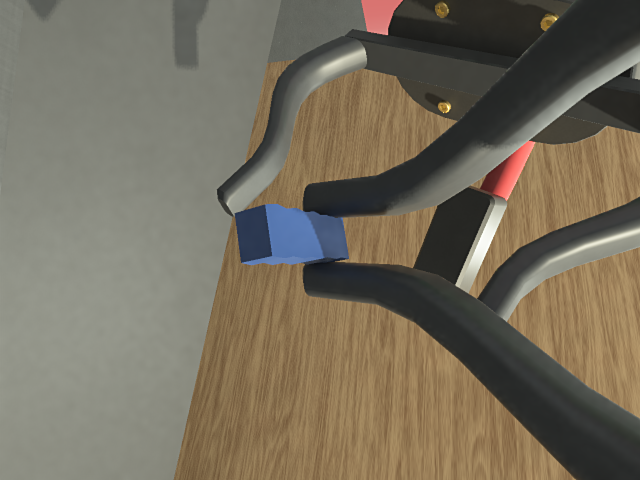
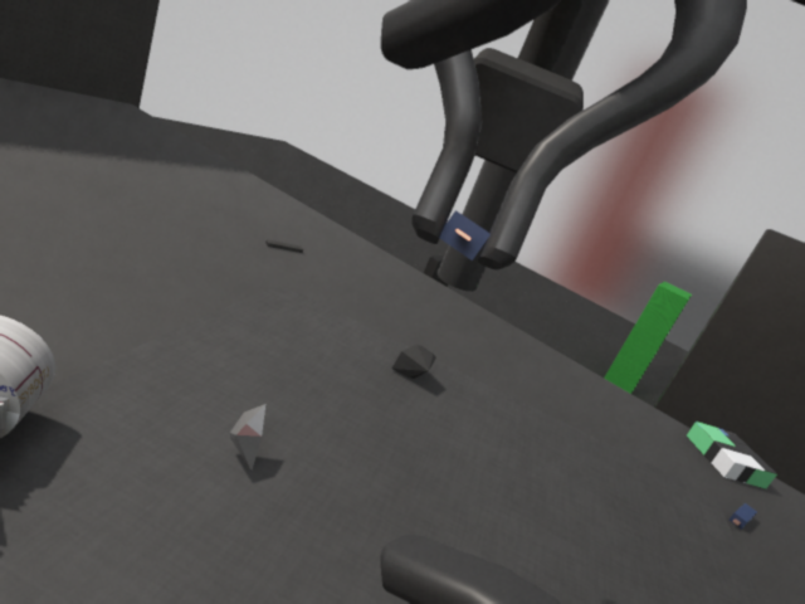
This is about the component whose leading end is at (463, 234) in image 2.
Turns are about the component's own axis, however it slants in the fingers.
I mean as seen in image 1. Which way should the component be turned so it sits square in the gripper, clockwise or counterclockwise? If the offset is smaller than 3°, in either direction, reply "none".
Clockwise
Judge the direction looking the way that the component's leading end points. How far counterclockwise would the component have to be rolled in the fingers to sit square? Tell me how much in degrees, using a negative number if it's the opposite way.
-11
